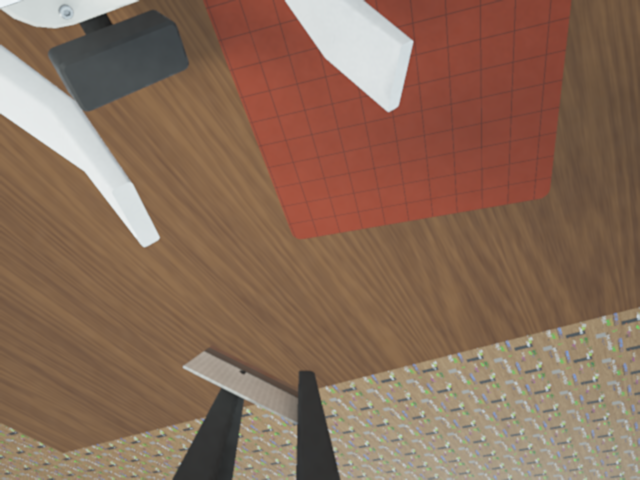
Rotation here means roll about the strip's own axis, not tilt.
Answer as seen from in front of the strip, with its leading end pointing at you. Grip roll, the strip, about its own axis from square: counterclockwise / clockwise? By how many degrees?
Counterclockwise, 26 degrees
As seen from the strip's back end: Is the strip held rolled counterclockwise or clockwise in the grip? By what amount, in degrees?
Clockwise, 26 degrees
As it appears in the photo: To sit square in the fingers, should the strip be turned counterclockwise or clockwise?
Counterclockwise
